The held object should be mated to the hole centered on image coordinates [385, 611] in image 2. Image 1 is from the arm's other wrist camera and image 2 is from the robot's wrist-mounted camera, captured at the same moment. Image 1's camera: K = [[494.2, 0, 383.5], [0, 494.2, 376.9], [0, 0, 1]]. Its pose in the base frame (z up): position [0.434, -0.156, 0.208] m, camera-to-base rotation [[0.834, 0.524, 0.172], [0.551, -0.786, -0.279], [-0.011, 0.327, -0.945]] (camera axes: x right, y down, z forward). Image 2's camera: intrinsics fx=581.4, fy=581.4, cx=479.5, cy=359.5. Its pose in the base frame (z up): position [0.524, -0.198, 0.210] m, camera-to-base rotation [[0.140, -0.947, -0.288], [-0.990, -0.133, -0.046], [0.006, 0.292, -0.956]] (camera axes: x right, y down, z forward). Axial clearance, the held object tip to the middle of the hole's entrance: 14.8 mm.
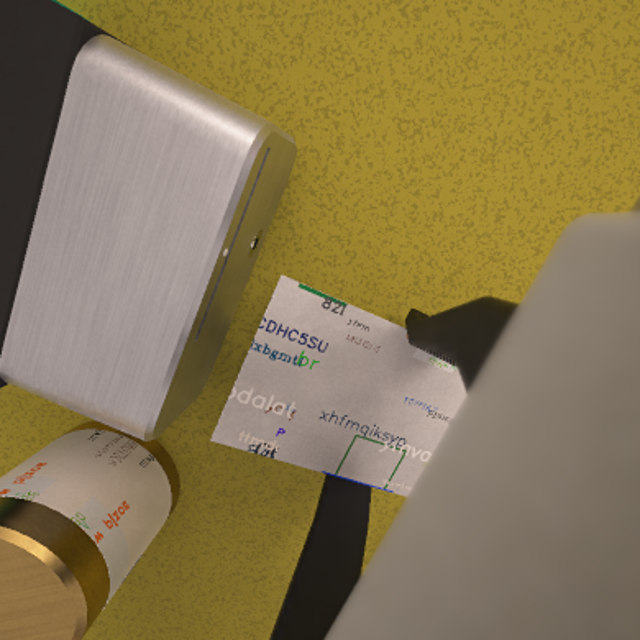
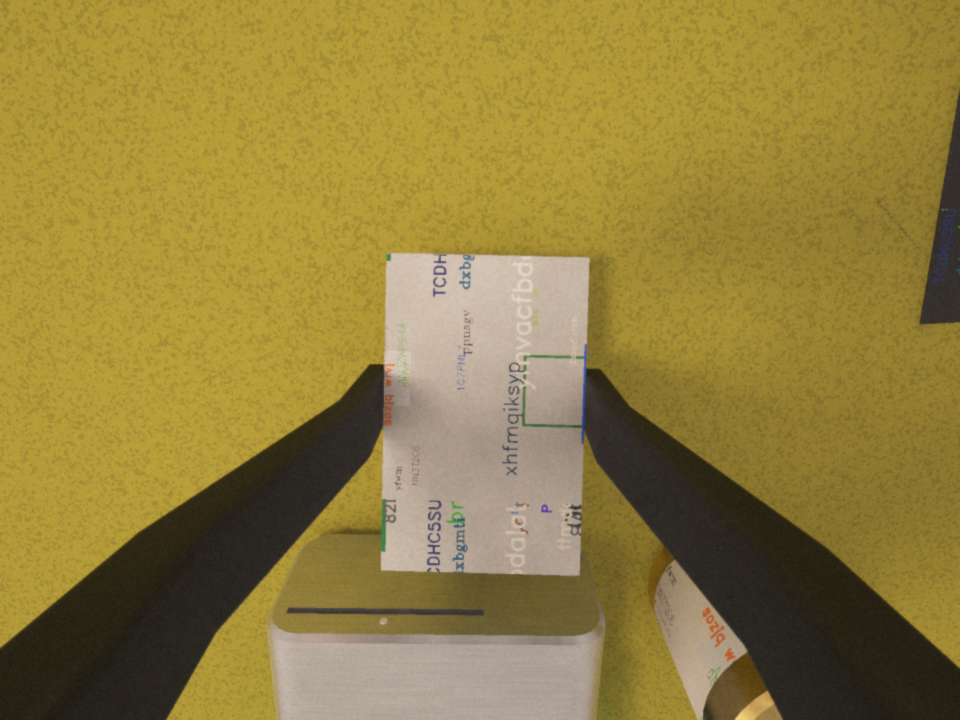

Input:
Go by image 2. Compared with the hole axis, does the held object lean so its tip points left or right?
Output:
left
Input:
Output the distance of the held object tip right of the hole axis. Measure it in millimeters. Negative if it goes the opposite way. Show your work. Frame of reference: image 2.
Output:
Tip at (480, 572), hole at (385, 611)
Gap along the axis ≈ 14.8 mm
Pushed straight in, it lands at (479, 617)
Its miss has a component of 93.5 px right
Scale that way ≈ 3.57 px/mm
Offset = 93.5 / 3.57 = 26.2 mm
So: 26.2
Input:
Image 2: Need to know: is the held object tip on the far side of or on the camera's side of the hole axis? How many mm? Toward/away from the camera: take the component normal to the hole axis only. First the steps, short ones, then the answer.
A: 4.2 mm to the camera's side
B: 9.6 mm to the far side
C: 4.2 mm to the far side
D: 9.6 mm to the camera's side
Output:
Image 2: tip at (480, 572), hole at (385, 611)
Image 1: tip at (244, 361), hole at (229, 250)
Let g be the gap along the axis, d the offset away from image 2's camera, and s the offset to the right in image 2
s ≈ 26.2 mm
In image 2 it looks 7.1 mm out along the axis: 0.77 g + 0.64 d - 0.06 s = 7.1
In image 1 it looks 15.2 mm out along the axis: 0.97 g + 0.22 d + 0.07 s = 15.2
Solving: g = 14.7 mm, d = -4.2 mm
So: A
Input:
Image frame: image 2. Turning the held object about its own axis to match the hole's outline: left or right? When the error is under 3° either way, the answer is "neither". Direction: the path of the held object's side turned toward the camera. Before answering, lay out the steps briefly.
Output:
Across its tip, its midline runs from (386, 570) to (574, 575)
Matched to the hole, that would run from (385, 570) to (573, 574)
So it's rolled about 1° left
So: neither
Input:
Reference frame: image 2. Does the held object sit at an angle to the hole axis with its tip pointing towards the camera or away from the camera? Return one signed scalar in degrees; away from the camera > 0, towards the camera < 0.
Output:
-15
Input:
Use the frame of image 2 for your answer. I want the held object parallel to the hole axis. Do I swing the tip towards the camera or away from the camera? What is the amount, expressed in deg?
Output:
15° away
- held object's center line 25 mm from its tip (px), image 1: (324, 390)
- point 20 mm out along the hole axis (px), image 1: (299, 284)
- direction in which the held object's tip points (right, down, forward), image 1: [-0.87, -0.33, -0.38]
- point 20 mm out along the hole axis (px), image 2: (383, 550)
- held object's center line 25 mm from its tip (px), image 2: (482, 481)
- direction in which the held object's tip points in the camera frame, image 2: [-0.02, 1.00, 0.04]
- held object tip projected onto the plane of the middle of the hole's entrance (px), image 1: (194, 339)
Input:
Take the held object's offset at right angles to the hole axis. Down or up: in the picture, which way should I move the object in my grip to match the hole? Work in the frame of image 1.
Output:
up
